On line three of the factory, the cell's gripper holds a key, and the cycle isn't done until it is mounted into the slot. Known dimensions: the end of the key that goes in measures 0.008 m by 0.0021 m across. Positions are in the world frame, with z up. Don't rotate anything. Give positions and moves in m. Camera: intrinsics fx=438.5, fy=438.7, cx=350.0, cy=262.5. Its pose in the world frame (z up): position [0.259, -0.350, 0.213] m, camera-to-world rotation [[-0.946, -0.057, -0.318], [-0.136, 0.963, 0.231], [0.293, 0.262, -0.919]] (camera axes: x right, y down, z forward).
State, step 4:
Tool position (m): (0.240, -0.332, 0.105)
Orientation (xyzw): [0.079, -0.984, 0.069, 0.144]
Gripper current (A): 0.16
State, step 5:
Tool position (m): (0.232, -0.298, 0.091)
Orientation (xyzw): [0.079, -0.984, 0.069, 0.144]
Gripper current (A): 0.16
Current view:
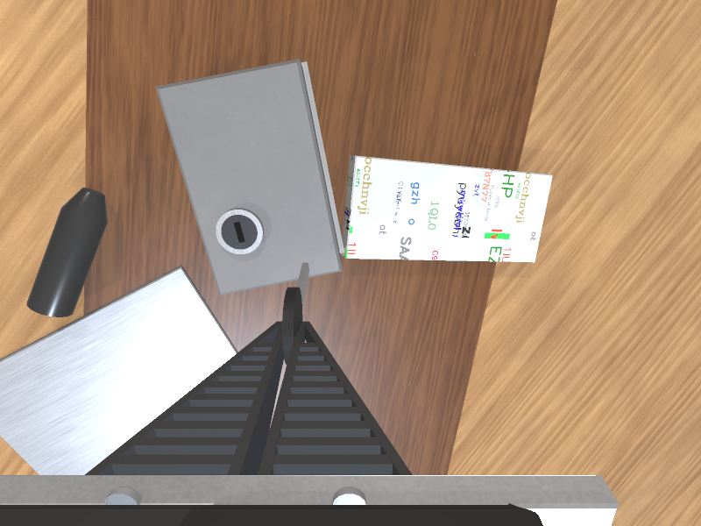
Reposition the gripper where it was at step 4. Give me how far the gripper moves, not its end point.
(0.008, -0.034, 0.014)

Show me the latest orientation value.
[0.079, -0.984, 0.069, 0.144]

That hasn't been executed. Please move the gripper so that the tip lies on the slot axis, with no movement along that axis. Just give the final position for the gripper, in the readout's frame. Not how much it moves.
(0.259, -0.308, 0.086)
